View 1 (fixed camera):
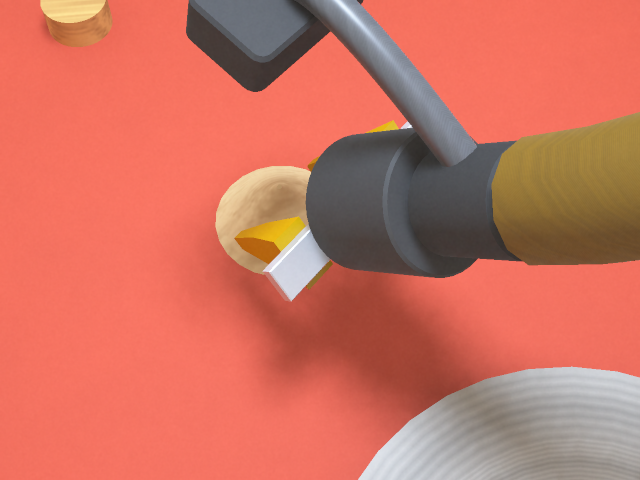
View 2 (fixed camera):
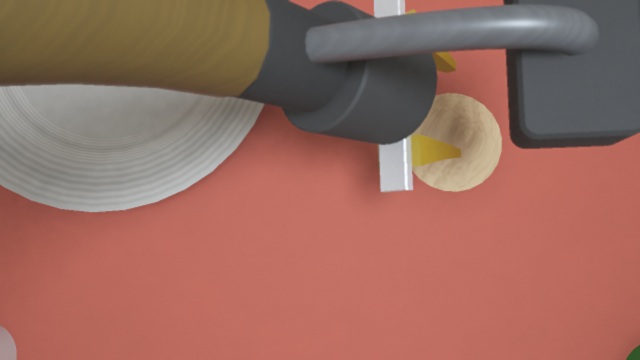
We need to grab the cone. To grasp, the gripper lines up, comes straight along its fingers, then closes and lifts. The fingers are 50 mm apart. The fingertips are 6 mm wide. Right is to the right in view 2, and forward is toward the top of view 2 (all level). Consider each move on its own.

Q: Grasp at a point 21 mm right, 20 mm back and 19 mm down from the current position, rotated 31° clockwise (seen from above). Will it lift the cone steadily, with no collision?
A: No.

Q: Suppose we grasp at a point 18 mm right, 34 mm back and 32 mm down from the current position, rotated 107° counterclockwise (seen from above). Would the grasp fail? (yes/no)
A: yes

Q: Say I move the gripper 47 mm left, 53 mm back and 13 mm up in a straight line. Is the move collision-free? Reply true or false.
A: true

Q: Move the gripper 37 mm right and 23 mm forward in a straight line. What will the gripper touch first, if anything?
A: Nothing
